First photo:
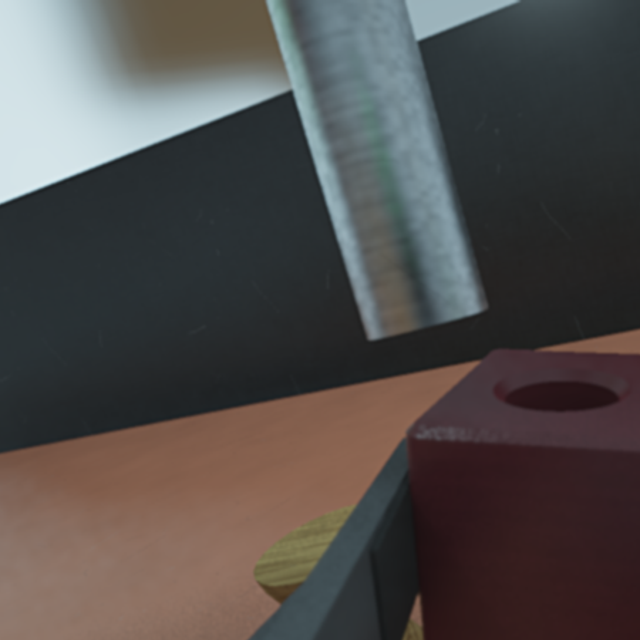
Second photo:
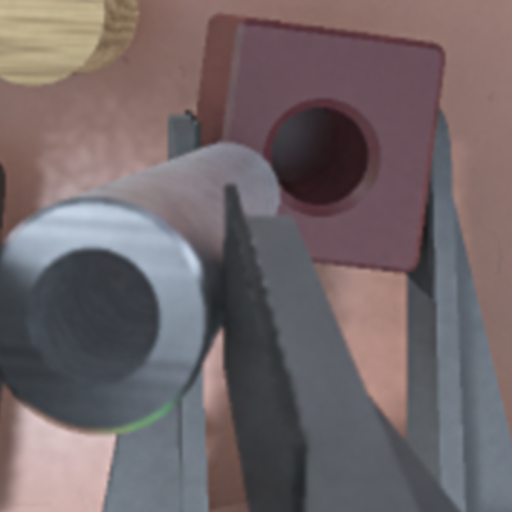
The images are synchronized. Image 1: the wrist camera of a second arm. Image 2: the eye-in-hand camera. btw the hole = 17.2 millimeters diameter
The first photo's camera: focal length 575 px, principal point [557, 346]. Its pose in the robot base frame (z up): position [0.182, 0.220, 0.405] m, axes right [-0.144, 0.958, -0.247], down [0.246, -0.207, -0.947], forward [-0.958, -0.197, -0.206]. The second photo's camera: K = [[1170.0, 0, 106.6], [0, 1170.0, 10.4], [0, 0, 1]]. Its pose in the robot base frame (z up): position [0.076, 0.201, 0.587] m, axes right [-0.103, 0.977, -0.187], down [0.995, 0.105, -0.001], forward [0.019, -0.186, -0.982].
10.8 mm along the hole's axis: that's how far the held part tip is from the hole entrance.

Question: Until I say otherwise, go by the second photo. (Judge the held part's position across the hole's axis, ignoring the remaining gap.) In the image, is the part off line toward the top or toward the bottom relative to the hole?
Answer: Toward the bottom
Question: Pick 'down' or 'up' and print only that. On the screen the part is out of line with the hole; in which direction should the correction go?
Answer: up
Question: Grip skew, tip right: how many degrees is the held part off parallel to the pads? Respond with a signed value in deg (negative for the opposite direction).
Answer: +11
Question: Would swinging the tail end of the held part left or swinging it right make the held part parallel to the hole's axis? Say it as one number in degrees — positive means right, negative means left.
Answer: +14
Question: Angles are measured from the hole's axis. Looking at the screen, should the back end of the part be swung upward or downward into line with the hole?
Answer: downward
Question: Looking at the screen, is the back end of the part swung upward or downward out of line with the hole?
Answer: upward
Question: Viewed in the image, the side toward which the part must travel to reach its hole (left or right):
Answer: Right
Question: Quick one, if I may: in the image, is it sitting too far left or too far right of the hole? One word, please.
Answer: left
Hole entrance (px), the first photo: [561, 387]
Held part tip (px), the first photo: [429, 323]
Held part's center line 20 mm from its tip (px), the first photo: [388, 179]
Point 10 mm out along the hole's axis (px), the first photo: [561, 321]
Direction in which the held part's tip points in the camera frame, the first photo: [0.24, 0.96, 0.13]
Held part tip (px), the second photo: [227, 194]
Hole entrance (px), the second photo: [322, 157]
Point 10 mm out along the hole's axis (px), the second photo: [336, 166]
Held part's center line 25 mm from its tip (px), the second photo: [211, 208]
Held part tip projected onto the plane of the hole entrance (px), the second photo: [217, 183]
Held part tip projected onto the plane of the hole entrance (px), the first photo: [434, 396]
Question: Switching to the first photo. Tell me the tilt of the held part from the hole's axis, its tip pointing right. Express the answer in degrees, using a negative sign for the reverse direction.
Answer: +13
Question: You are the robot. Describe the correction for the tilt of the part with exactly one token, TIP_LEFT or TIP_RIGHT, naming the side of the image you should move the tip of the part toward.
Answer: TIP_LEFT
